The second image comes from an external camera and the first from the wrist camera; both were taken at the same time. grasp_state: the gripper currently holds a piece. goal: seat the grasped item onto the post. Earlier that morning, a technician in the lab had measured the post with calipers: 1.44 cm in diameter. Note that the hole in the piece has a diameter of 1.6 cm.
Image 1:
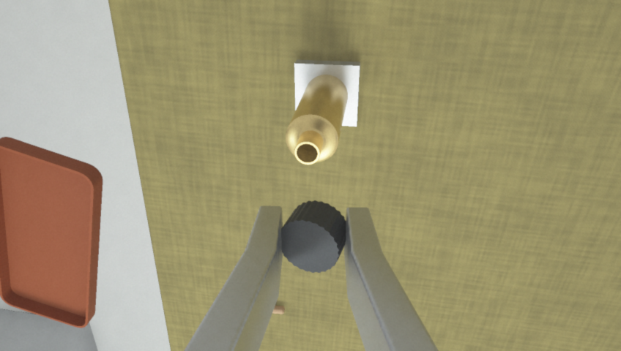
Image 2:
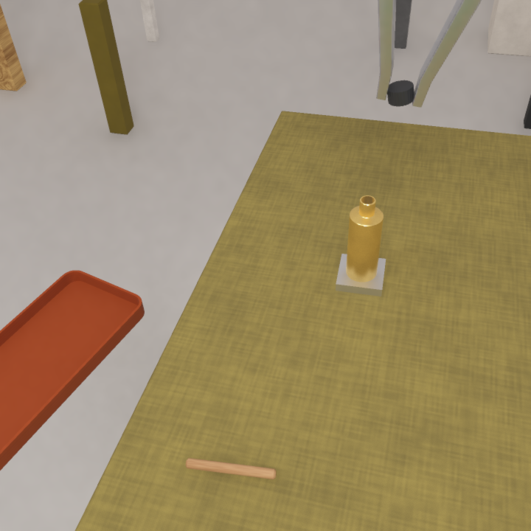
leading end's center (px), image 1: [319, 226]
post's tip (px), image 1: [307, 153]
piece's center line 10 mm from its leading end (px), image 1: [310, 243]
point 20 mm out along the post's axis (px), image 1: [301, 171]
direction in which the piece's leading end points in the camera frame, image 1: [0.34, -0.47, 0.82]
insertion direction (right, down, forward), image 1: [0.15, -0.50, 0.85]
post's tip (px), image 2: [367, 200]
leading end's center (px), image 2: [401, 100]
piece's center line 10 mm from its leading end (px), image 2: [400, 88]
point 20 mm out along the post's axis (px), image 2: [369, 182]
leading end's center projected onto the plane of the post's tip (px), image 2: [390, 189]
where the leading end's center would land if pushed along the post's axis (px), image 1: [342, 122]
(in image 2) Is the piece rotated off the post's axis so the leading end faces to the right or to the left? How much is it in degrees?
11 degrees right
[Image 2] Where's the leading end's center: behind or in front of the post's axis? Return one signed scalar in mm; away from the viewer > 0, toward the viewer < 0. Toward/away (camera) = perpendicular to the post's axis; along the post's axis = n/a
+19
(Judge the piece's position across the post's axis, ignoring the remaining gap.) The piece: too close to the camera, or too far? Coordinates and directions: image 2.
Too far
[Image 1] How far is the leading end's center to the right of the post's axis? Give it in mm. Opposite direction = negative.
+14
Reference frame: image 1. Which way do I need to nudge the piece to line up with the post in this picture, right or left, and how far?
Left, 14 mm
